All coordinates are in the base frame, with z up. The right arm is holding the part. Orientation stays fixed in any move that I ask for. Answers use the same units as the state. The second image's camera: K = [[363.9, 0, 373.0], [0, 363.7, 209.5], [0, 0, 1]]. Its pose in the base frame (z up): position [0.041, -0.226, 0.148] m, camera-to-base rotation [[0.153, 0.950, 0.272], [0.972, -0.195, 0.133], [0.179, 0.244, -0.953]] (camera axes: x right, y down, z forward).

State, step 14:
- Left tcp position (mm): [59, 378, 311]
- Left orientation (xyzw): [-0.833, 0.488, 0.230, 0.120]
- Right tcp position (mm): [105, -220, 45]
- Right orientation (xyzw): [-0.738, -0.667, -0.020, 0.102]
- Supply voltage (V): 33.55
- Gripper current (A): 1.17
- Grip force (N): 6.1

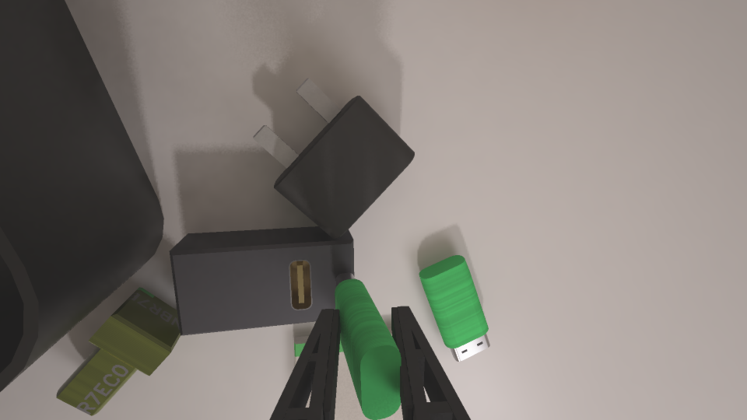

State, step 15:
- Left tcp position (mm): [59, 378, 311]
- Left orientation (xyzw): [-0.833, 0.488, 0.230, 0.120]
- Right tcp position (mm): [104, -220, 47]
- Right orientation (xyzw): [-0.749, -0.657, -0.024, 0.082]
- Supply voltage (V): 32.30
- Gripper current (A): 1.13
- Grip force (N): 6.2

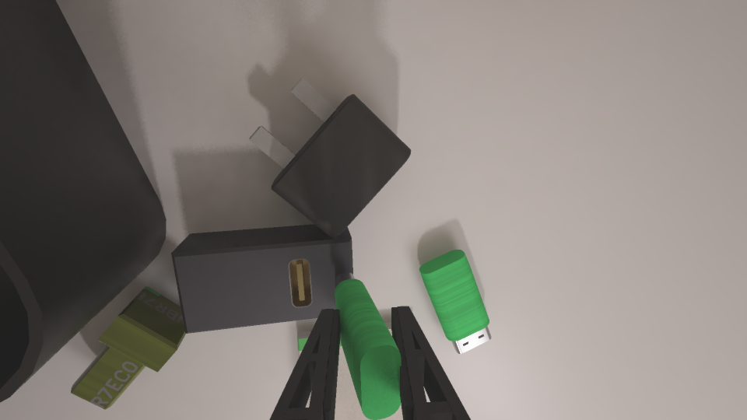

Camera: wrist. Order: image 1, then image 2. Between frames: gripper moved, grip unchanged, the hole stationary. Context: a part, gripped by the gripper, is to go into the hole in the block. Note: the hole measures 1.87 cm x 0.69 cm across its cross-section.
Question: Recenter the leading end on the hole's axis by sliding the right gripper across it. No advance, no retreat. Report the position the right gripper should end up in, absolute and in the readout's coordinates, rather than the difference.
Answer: [97, -235, 47]
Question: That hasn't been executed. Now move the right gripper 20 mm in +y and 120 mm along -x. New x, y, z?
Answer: [-16, -200, 47]
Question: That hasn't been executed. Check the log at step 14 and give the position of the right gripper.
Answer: [105, -220, 45]
